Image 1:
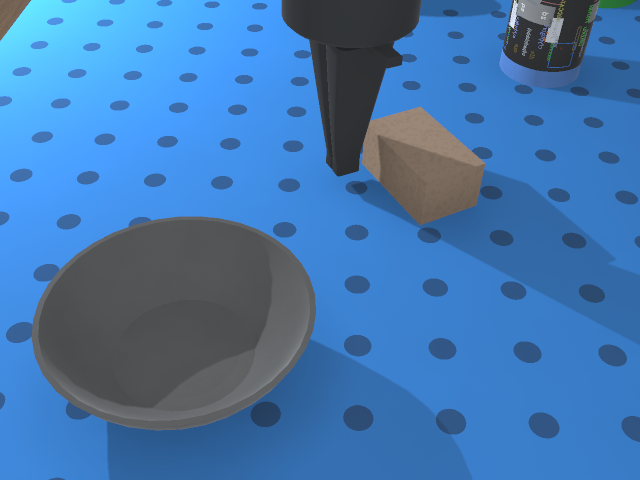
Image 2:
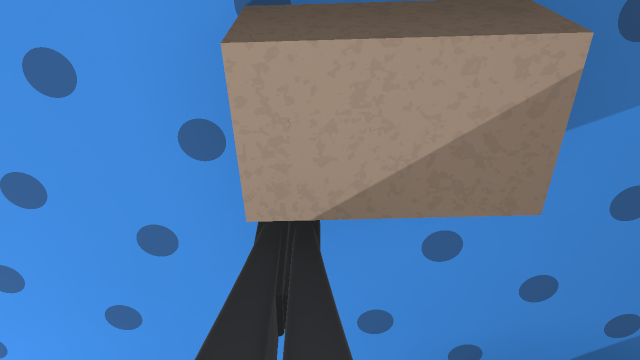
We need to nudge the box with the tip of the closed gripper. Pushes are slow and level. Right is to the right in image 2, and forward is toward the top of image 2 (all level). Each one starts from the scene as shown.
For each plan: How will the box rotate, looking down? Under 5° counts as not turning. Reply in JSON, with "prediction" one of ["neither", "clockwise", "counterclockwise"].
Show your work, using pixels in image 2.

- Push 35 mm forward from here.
Center of mass: (388, 107)
Path: (290, 226) to (287, 129)
Looking along the push, its line passes 27 mm left of the center of mass.
Pushing on the left turns it clockwise.
Answer: {"prediction": "clockwise"}

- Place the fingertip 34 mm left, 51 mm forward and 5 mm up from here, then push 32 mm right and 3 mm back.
Center of mass: (388, 107)
Path: (153, 82) to (279, 94)
The line of the push goes through the center of mass.
That leaves almost no lever to turn it.
Answer: {"prediction": "neither"}

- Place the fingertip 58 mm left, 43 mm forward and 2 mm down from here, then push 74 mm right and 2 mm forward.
Center of mass: (388, 107)
Path: (78, 102) to (341, 94)
The line of the push goes through the center of mass.
That leaves almost no lever to turn it.
Answer: {"prediction": "neither"}

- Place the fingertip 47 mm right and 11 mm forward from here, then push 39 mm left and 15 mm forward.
Center of mass: (388, 107)
Path: (439, 197) to (316, 155)
Looking along the push, its line passes 24 mm left of the center of mass.
Pushing on the left turns it clockwise.
Answer: {"prediction": "clockwise"}

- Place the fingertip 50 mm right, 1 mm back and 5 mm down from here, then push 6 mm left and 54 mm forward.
Center of mass: (388, 107)
Path: (440, 220) to (447, 64)
Looking along the push, its line passes 18 mm right of the center of mass.
Pushing on the right turns it counterclockwise.
Answer: {"prediction": "counterclockwise"}
